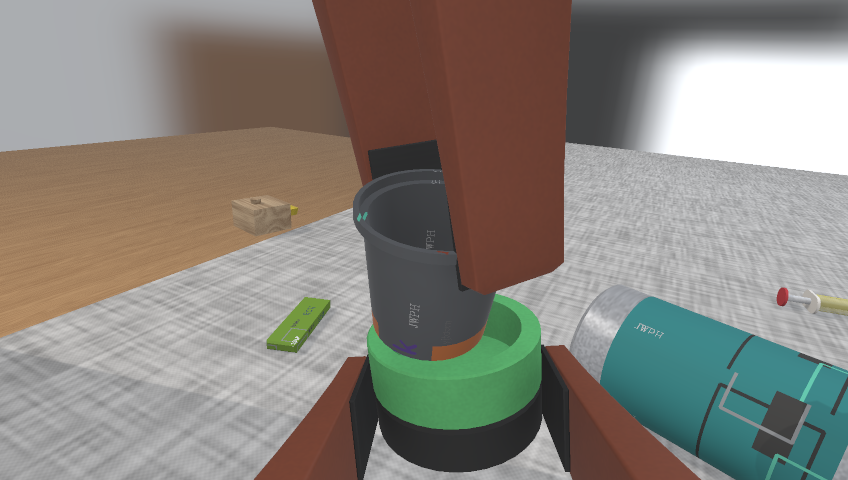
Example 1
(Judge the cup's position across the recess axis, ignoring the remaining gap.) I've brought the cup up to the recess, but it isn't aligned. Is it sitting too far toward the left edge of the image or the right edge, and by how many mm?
The left edge, 5 mm
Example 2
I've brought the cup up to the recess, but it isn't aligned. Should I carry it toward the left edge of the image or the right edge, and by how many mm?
The right edge, 5 mm
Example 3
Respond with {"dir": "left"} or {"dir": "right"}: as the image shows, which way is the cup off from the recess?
{"dir": "left"}
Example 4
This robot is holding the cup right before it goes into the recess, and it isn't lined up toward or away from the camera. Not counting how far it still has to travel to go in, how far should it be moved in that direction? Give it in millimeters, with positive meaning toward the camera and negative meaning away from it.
-6 mm
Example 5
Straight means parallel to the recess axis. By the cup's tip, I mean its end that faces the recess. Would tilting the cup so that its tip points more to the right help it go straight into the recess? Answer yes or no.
yes
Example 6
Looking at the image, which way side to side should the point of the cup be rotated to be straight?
Right
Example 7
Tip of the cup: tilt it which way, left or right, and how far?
9° to the right
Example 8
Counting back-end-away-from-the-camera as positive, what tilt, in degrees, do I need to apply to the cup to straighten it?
15 degrees
